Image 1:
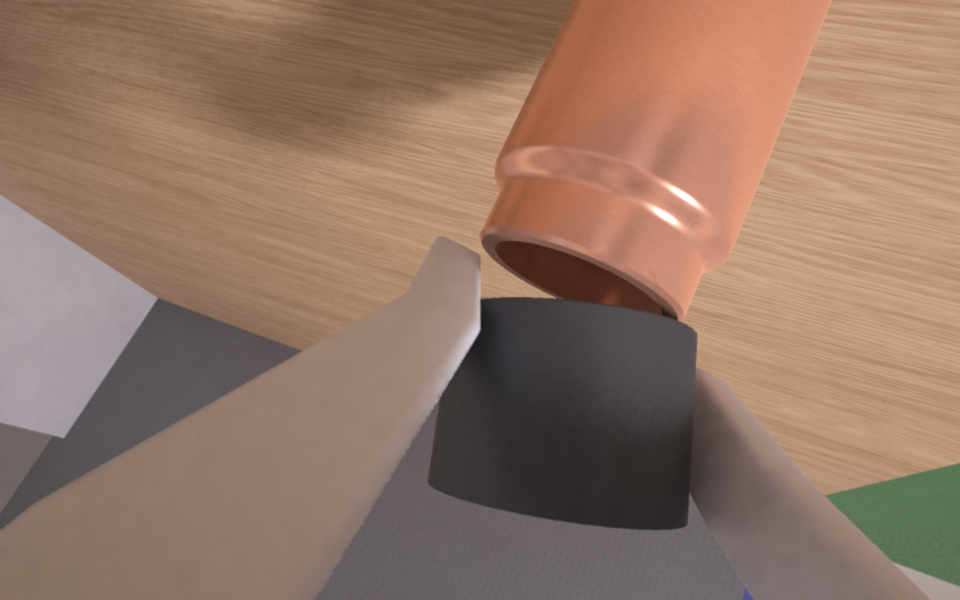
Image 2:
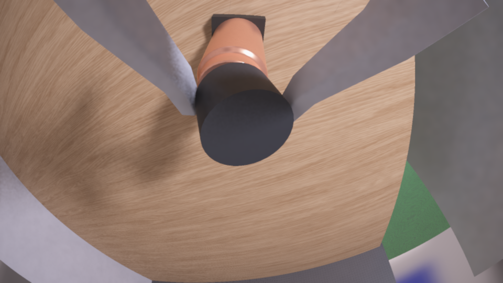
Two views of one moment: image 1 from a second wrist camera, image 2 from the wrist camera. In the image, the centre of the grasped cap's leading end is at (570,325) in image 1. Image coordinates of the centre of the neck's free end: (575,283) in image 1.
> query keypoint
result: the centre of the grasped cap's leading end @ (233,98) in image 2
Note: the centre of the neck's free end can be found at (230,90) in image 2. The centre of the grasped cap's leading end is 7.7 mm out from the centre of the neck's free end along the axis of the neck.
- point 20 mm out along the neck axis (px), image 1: (532,379)
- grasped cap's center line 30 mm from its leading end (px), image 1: (553,490)
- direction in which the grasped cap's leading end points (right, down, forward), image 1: [0.13, -0.97, 0.20]
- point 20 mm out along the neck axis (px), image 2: (227,112)
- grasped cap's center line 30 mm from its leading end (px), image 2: (248,131)
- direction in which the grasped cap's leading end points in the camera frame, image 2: [-0.29, -0.66, 0.69]
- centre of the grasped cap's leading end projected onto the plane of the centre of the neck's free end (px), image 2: (234,91)
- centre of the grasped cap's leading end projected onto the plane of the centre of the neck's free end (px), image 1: (586,289)

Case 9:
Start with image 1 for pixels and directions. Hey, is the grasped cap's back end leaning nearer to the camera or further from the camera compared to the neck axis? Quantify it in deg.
nearer, 1.0 deg

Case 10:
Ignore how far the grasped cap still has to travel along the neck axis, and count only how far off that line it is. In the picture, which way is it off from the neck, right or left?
right

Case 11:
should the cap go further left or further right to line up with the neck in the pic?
further left

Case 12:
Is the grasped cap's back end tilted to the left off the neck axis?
no

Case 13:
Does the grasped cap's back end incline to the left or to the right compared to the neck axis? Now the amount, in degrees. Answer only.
right, 17.3 deg
